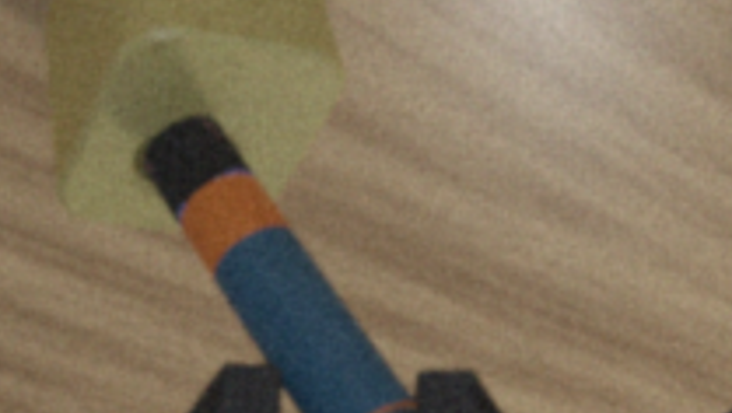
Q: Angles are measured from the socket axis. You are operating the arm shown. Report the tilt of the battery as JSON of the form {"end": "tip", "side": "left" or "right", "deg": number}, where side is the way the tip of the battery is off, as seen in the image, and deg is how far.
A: {"end": "tip", "side": "left", "deg": 19}

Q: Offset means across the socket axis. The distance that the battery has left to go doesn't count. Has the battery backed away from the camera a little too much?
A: No

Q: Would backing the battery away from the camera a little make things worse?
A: No
